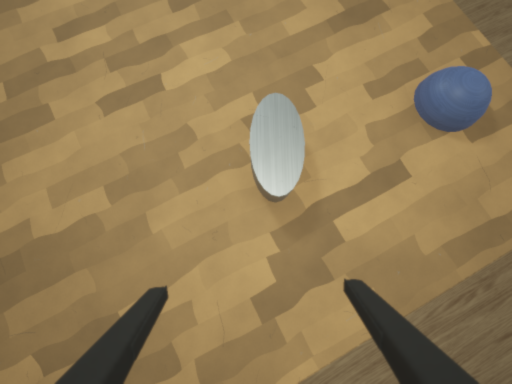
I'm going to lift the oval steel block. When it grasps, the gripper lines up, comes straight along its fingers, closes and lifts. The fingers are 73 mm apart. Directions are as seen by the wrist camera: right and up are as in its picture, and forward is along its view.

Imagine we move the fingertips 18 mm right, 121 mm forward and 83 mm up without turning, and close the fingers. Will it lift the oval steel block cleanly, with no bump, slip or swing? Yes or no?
Yes

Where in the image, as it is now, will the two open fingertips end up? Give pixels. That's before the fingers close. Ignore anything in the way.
(236, 147) and (313, 145)

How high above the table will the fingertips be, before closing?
6 mm

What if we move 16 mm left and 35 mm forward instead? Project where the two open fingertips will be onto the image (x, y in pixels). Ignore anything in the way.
(163, 264) and (291, 259)

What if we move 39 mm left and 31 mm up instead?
(74, 216) and (251, 210)

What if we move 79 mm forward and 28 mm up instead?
(208, 209) and (303, 206)

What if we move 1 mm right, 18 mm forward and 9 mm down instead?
(182, 293) and (331, 287)

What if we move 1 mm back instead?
(166, 293) and (344, 285)

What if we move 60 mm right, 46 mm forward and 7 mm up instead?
(293, 247) and (411, 242)

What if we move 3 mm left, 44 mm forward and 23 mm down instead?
(190, 298) and (310, 293)
